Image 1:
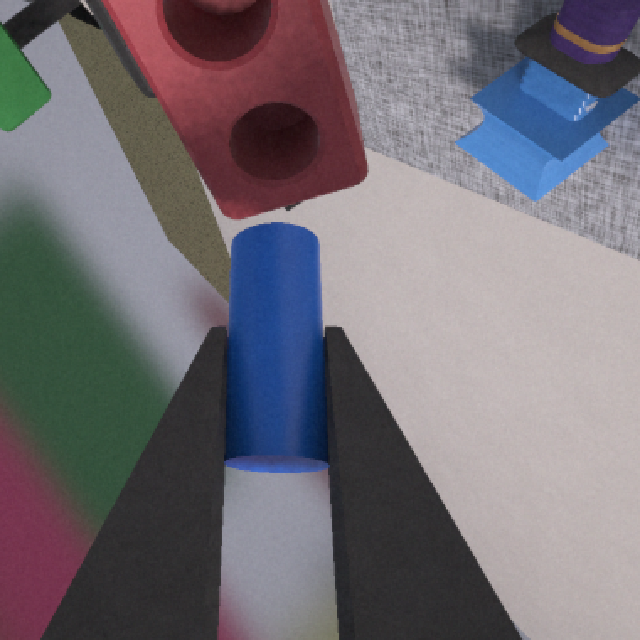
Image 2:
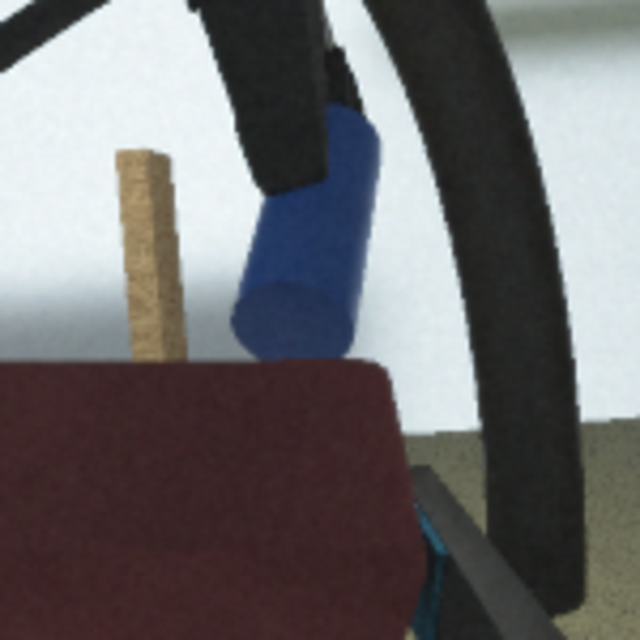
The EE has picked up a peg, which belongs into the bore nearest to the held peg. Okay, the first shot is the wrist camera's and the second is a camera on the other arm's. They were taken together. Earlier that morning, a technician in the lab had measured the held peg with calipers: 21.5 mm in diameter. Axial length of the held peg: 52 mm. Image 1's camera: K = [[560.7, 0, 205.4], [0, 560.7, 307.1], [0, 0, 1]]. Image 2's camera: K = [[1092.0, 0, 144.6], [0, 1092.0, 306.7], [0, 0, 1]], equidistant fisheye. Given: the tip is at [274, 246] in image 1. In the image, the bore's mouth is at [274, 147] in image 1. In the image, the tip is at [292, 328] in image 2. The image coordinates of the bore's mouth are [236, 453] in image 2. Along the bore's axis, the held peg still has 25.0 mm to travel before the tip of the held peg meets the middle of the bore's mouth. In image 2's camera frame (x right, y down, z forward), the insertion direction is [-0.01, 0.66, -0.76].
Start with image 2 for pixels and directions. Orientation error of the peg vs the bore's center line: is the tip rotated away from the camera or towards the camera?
Away
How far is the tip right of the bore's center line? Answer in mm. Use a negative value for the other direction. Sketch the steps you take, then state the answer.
Tip at [292, 328], bore at [236, 453]
Gap along the axis ≈ 25.0 mm
Pushed straight in, it lands at [306, 437]
Its miss has a component of 70.8 px right
Scale that way ≈ 6.45 px/mm
Offset = 70.8 / 6.45 = 11.0 mm
Final answer: 11.0
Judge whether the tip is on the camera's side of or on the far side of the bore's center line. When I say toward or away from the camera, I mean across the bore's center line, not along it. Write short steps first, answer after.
Image 2: tip at [292, 328], bore at [236, 453]
Image 1: tip at [274, 246], bore at [274, 147]
Let g be the gap along the axis, d the offset away from image 2's camera, and s the offset to the right in image 2
s ≈ 11.0 mm
In image 2 it looks 20.6 mm out along the axis: 0.75 g - 0.66 d + 0.03 s = 20.6
In image 1 it looks 0.0 mm across the axis (right is positive): 0.98 d + 0.21 s = 0.0
Solving: g = 25.0 mm, d = -2.4 mm
Final answer: Camera's side
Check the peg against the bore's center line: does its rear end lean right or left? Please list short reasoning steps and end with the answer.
Tip at [292, 328]
50 mm back along its center line: [329, 153]
If it were straight, that would be at [270, 165]
The difference has a component of 59.0 px right
At about 4.86 px/mm, that's 59.0 / 4.86 = 12.1 mm
Its rear end leans asin(12.1 / 50) = 14° that way, so its tip points left
Final answer: Right
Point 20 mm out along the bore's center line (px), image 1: [274, 197]
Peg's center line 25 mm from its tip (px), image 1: [275, 342]
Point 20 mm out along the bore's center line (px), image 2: [231, 364]
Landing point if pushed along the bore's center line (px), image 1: [274, 182]
